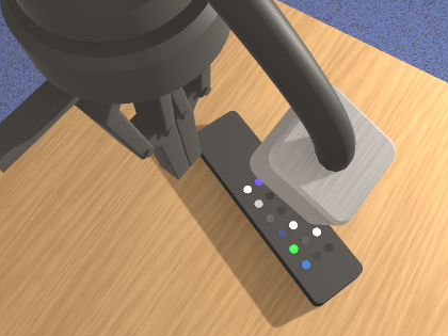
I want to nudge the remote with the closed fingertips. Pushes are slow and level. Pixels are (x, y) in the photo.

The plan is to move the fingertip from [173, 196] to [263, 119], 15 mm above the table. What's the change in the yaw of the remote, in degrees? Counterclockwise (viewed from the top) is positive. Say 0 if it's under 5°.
-37
